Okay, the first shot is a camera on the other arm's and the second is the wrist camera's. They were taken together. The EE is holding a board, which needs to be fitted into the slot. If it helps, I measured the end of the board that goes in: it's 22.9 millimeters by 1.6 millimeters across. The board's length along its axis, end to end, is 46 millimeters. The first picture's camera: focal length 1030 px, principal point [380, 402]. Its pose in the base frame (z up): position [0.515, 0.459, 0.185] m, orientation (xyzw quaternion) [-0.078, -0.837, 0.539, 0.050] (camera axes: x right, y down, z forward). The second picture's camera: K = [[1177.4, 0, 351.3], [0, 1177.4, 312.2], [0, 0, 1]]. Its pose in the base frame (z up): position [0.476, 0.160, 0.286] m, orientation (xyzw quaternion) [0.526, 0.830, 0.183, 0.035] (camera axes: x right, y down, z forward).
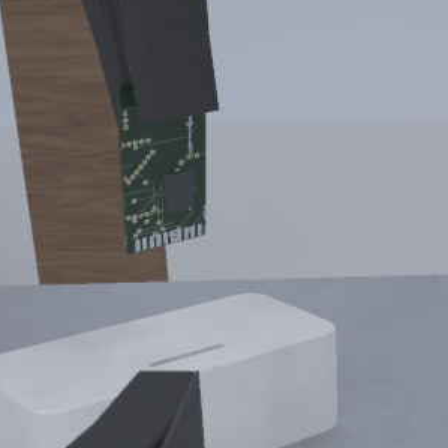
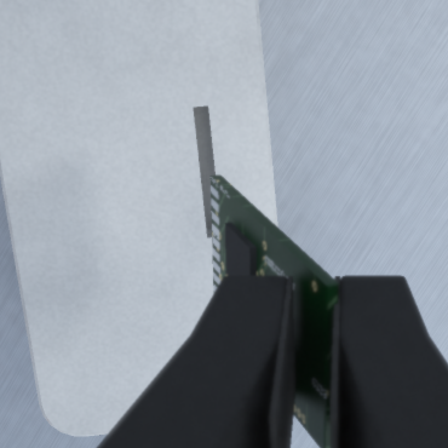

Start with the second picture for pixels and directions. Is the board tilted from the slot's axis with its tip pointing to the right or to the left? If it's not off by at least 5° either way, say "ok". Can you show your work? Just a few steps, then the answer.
Tip at [216, 246]
30 mm back along its center line: [285, 321]
If it were straight, that would be at [223, 312]
The difference has a component of 62.9 px to the right
At about 7.62 px/mm, that's 62.9 / 7.62 = 8.3 mm
Its back end leans asin(8.3 / 30) = 16° that way, so its tip points to the left
Answer: Left
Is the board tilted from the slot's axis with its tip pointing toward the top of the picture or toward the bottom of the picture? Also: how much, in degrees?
Up, 4°
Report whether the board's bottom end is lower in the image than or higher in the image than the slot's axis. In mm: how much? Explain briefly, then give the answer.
Tip at [216, 246], slot at [207, 173]
Gap along the axis ≈ 32.8 mm
Pushed straight in, it lands at [211, 193]
Its miss has a component of 20.4 px toward the bottom of the picture
Scale that way ≈ 5.45 px/mm
Offset = 20.4 / 5.45 = 3.7 mm
Answer: Lower, 3.7 mm
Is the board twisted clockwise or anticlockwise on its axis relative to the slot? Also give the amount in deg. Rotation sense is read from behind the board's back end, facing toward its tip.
Clockwise, 4°
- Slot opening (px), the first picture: [187, 354]
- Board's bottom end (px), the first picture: [166, 243]
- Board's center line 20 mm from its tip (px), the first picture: [164, 175]
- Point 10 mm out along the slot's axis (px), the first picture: [184, 321]
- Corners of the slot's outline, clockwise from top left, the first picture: [147, 364], [221, 343], [226, 346], [152, 367]
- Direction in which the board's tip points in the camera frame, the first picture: [-0.11, 0.76, 0.63]
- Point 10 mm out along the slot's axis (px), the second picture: [208, 186]
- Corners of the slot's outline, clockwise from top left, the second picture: [192, 107], [208, 105], [222, 236], [207, 237]
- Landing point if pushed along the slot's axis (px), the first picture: [176, 358]
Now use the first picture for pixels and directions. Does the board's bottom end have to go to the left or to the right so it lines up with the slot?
Right
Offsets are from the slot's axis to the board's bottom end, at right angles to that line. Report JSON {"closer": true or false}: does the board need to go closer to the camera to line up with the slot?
{"closer": false}
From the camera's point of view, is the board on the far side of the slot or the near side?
The near side
